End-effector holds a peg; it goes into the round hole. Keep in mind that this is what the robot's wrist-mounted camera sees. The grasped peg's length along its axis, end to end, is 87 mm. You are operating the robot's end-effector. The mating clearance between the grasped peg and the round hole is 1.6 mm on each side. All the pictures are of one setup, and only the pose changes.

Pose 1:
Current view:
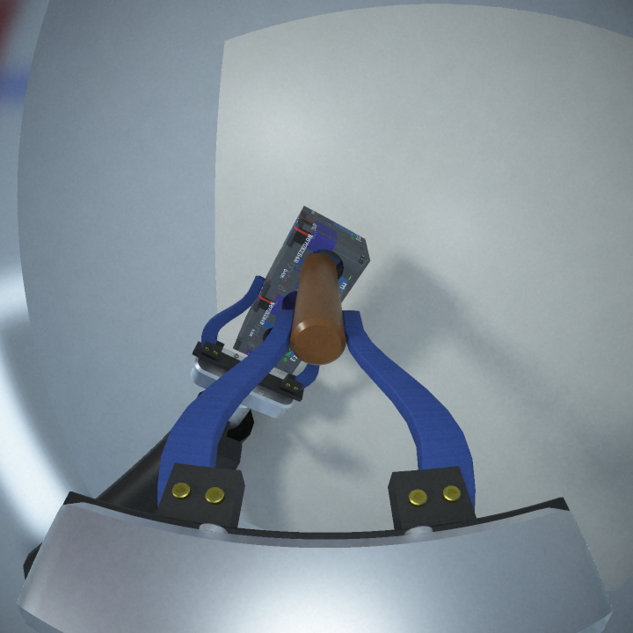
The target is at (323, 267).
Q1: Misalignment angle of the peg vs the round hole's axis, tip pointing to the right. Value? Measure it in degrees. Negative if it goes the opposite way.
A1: -2
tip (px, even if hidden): (318, 268)
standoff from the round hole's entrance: 0.20 cm

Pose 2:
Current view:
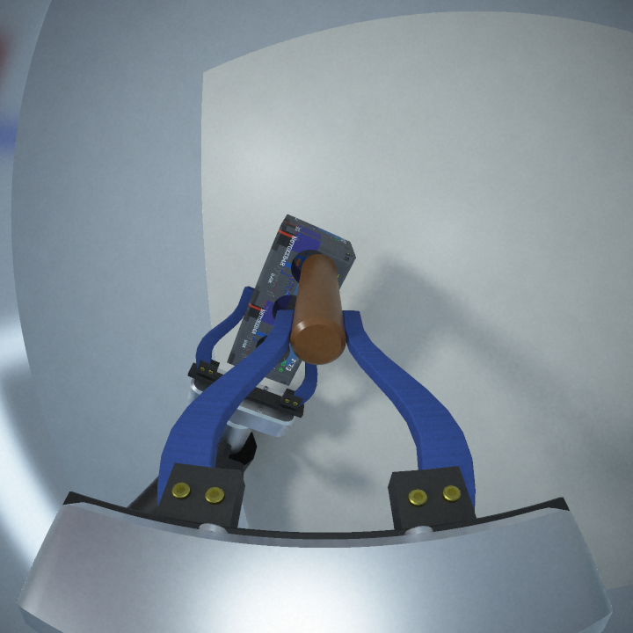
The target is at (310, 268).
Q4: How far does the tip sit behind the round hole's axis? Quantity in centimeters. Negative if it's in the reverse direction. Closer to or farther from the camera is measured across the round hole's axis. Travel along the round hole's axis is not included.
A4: -0.04
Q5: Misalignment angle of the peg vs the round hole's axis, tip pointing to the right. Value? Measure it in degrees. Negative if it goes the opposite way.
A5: 0
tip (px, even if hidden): (318, 269)
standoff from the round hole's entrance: 0.24 cm

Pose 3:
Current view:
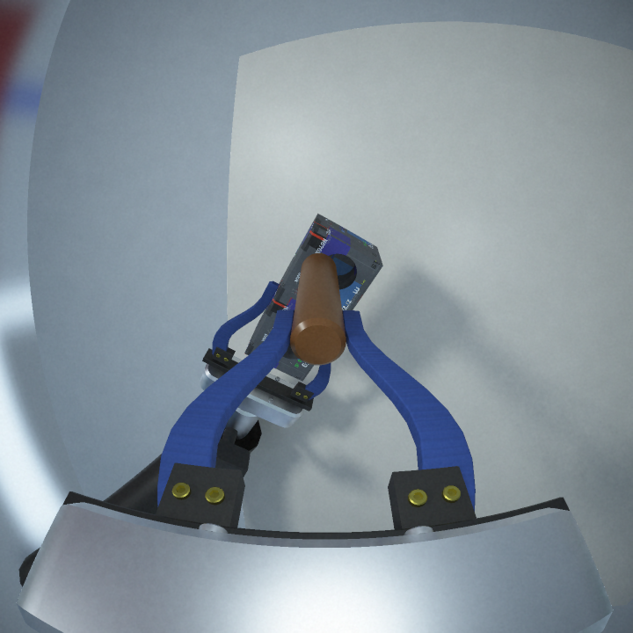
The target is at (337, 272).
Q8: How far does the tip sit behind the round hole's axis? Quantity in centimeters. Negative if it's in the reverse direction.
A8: -0.27
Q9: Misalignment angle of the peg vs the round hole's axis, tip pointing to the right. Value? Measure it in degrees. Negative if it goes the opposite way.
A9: -4
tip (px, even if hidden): (318, 268)
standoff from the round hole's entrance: 0.53 cm

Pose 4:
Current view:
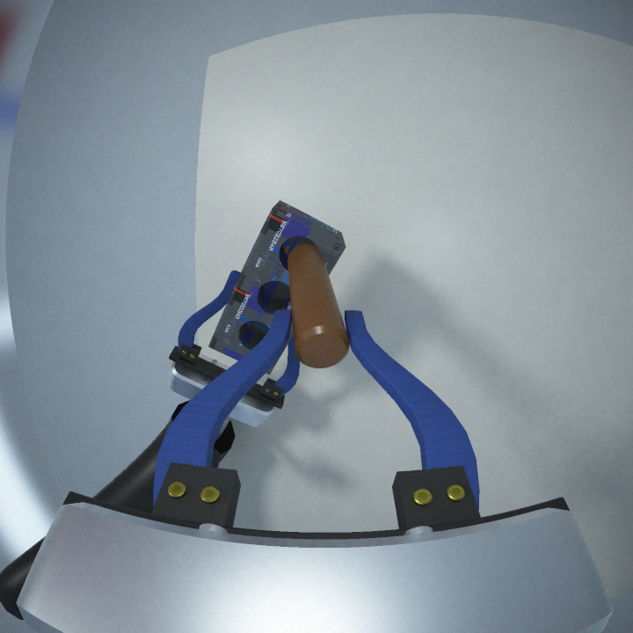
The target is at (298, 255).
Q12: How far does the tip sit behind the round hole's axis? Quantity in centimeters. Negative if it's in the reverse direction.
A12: 0.10
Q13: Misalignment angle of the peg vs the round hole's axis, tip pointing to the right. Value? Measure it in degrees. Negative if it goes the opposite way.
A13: -8
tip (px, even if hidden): (305, 259)
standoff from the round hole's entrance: 0.26 cm

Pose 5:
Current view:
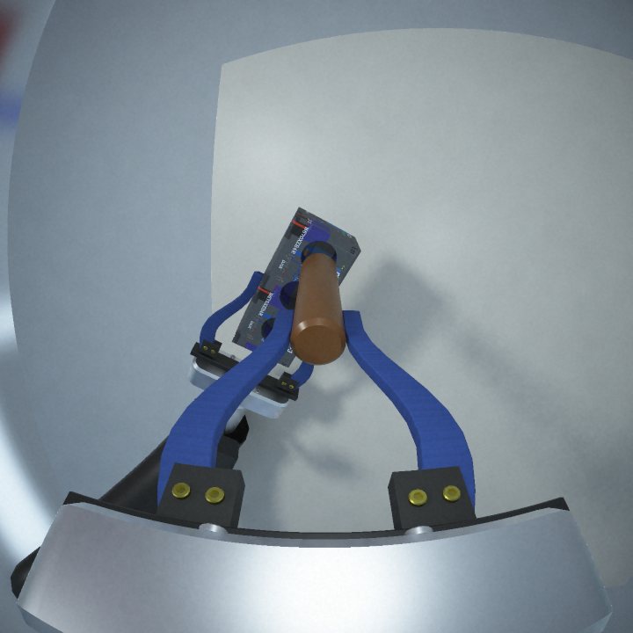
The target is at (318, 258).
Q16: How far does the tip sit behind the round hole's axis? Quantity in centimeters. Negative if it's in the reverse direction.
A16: 0.00
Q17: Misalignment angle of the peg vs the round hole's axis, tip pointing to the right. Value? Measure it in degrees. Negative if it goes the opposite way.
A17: 0
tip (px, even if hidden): (318, 268)
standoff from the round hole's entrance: 2.23 cm

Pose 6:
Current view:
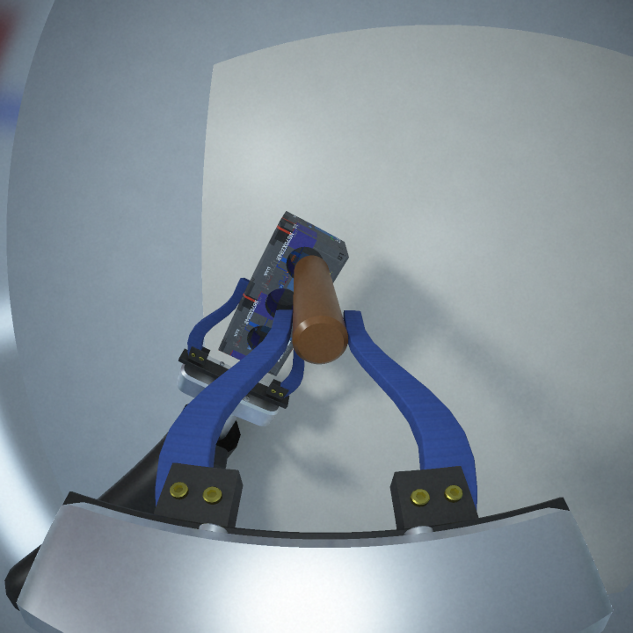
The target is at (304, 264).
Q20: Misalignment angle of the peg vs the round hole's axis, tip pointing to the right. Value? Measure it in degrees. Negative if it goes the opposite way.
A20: -4
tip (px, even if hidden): (311, 271)
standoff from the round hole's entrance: 1.25 cm

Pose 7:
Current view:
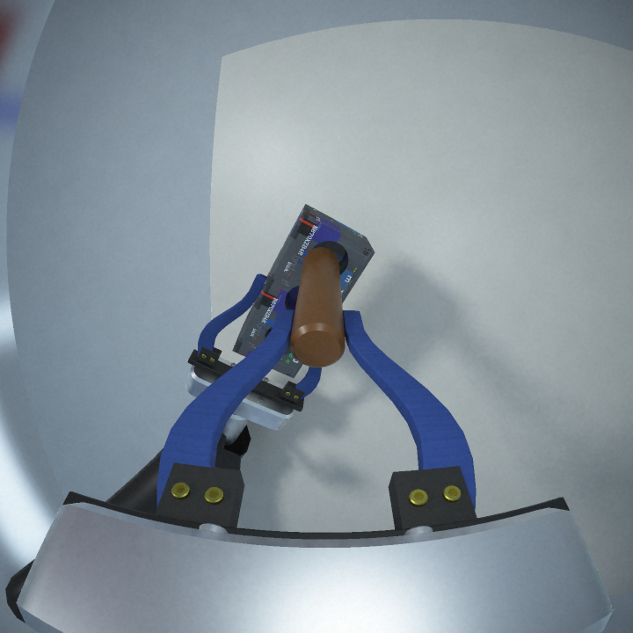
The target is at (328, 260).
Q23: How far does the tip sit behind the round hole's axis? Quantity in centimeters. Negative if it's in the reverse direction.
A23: 0.08
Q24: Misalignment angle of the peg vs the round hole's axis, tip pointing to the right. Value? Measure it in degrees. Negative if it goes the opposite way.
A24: 1
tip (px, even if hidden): (321, 262)
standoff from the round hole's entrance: 0.19 cm
